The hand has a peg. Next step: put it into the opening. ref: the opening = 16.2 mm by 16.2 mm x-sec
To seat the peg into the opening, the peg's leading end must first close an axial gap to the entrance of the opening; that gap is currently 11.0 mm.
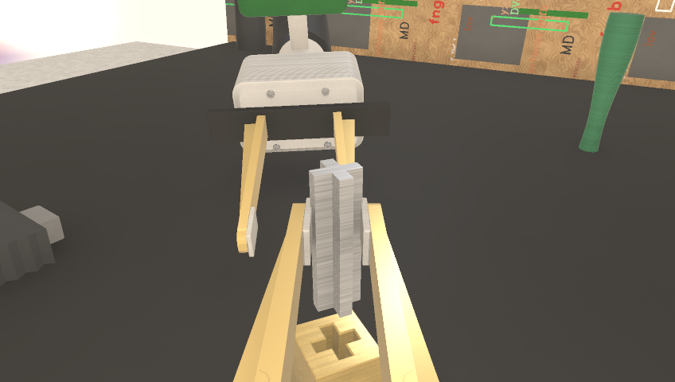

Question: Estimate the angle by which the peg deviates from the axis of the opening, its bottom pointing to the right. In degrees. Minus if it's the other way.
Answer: 2
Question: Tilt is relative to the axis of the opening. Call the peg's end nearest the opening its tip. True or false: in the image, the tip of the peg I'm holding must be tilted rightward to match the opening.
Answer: False
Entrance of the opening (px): [335, 340]
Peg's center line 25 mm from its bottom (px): [336, 240]
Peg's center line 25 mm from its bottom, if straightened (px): [339, 240]
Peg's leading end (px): [337, 301]
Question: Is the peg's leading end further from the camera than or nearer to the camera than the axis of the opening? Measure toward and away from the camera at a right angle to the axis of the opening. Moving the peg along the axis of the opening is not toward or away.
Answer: Further
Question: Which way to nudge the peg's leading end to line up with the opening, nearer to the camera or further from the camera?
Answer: Nearer
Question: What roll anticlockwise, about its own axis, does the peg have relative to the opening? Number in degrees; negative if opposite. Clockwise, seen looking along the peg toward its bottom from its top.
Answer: -2
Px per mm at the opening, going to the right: 2.9
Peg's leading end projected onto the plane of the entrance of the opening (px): [335, 326]
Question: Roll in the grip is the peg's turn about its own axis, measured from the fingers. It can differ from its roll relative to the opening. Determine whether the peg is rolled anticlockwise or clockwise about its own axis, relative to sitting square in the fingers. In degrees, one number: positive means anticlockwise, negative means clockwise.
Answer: 23
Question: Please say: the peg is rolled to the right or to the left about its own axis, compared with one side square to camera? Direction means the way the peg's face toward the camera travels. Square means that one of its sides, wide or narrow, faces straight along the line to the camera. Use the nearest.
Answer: Right
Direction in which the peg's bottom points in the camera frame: [0.01, 0.90, 0.44]
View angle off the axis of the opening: 46°
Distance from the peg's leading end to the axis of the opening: 7.0 mm
